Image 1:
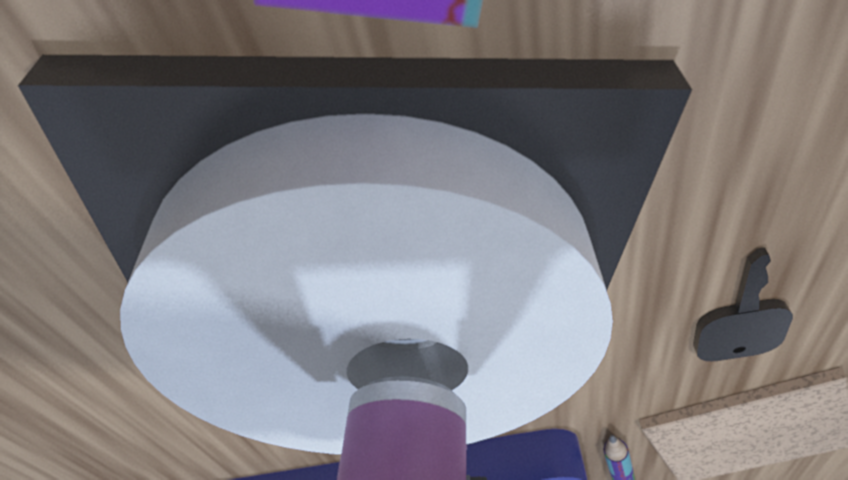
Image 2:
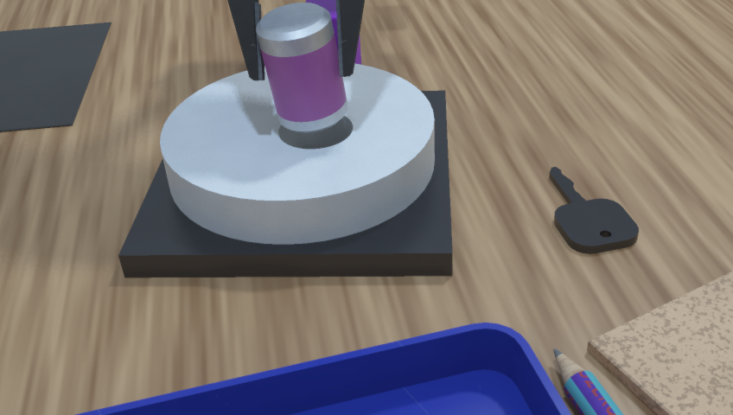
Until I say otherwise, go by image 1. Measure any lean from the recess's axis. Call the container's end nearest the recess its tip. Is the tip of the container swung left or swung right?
It's swung right.

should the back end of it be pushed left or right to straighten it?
right

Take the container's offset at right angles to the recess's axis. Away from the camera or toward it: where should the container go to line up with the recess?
Toward it

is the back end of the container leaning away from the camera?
yes
